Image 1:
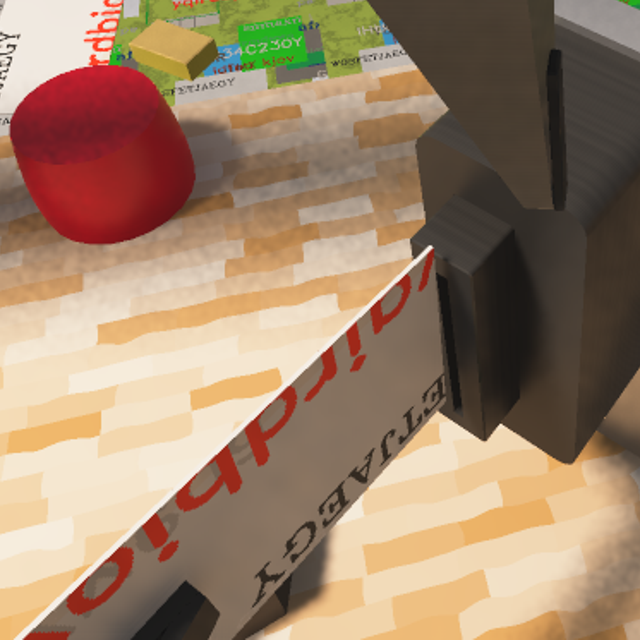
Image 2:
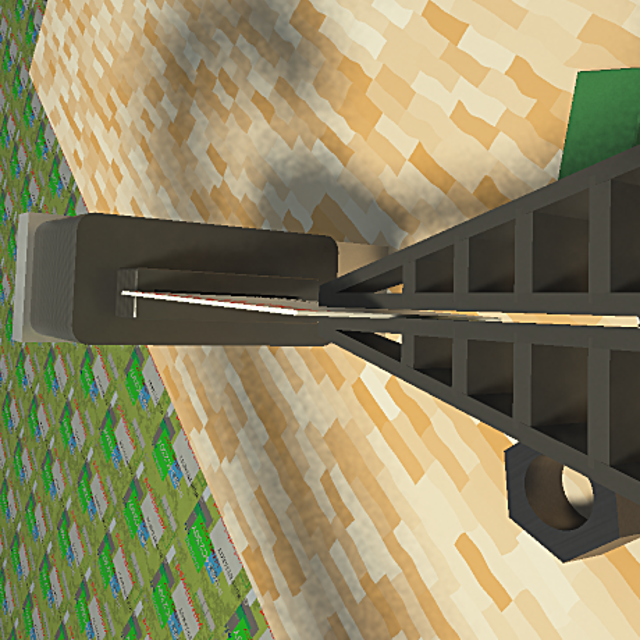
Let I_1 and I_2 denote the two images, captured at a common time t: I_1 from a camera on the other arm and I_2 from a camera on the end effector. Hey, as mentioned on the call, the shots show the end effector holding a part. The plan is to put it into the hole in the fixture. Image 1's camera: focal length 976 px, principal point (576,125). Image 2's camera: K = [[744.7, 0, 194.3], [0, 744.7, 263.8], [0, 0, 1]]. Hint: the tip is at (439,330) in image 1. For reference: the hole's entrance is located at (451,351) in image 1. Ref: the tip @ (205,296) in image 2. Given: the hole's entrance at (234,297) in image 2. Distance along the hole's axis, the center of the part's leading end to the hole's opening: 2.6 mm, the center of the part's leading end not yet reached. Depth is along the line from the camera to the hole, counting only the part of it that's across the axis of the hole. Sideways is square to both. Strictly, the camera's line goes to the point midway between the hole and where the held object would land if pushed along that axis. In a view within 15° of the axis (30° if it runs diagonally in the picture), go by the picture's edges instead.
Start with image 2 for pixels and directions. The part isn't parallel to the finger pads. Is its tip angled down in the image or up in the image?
up
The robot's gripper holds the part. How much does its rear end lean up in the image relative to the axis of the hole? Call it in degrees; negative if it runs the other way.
-1.4
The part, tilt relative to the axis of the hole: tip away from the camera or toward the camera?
away
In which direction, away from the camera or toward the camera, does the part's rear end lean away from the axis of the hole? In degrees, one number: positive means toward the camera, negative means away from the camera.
2.4
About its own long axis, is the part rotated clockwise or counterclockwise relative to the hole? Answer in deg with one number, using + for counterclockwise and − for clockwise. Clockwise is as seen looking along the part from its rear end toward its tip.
0.0
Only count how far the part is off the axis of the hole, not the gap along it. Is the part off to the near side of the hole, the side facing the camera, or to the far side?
near
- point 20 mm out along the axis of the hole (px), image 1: (388,424)
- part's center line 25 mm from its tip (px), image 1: (351,421)
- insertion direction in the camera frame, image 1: [0.55, -0.59, 0.59]
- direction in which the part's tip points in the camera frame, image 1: [0.57, -0.55, 0.61]
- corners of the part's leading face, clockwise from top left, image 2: (126,291), (276,298), (275,300), (126,294)
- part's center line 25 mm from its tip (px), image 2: (248,300)
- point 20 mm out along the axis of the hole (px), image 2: (271,299)
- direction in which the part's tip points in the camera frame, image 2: [-0.46, -0.01, 0.89]
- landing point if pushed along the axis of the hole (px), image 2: (200,296)
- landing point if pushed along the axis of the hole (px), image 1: (447,320)
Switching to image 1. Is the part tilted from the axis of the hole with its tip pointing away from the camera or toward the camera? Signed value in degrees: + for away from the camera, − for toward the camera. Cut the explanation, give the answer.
1.6
